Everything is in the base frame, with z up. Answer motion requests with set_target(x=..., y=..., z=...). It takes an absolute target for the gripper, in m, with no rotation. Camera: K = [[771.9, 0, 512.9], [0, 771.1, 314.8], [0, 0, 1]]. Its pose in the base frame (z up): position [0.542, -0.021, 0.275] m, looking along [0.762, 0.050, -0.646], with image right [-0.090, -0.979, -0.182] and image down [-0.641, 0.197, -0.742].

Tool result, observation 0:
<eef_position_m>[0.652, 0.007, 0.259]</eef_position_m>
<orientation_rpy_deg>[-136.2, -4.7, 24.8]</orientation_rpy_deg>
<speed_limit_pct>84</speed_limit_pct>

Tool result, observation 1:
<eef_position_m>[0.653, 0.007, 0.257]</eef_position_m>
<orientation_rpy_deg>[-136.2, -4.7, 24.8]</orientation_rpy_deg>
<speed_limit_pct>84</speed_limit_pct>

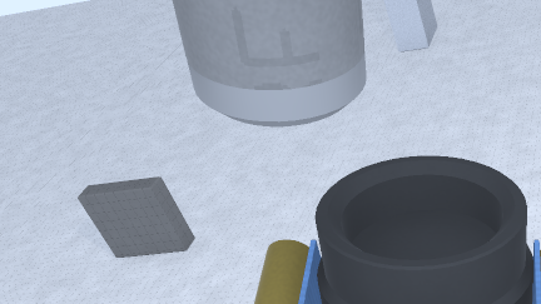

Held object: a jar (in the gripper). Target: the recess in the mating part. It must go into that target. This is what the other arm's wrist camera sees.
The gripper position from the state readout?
[0.653, 0.007, 0.257]

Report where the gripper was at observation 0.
[0.652, 0.007, 0.259]

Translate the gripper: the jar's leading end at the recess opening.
set_target(x=0.655, y=-0.008, z=0.231)

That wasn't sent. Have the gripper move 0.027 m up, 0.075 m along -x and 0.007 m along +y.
set_target(x=0.578, y=0.014, z=0.284)
